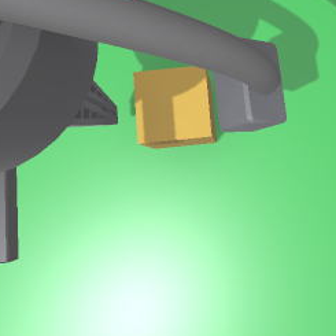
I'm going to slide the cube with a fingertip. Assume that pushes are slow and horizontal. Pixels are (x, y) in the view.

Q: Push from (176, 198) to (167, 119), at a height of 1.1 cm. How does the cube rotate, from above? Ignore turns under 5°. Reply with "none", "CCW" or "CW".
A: CW
